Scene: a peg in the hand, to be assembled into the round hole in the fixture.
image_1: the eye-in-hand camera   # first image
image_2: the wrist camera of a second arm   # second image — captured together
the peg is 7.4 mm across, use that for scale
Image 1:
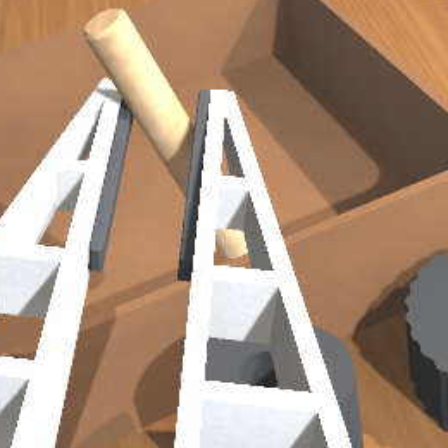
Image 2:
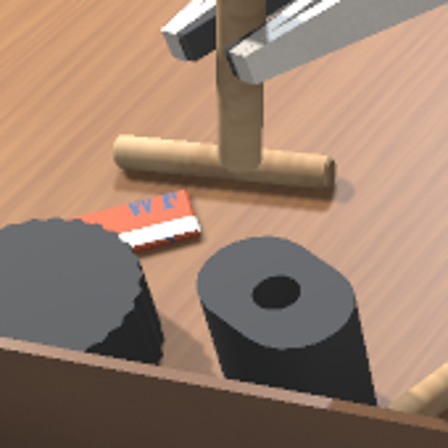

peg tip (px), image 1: (240, 244)
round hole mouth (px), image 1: (263, 370)
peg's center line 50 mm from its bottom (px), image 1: (103, 22)
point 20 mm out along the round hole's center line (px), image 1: (249, 295)
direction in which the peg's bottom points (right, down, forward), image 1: [0.45, 0.77, 0.45]
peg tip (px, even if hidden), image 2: (239, 158)
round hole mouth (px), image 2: (276, 292)
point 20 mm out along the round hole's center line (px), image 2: (255, 210)
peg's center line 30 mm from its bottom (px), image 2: (240, 33)
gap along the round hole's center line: 32 mm
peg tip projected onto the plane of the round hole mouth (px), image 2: (274, 294)
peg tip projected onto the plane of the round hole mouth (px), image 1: (262, 368)

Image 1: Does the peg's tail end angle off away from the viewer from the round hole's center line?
yes

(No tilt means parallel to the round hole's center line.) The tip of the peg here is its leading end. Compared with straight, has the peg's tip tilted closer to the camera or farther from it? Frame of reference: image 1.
Closer to the camera.
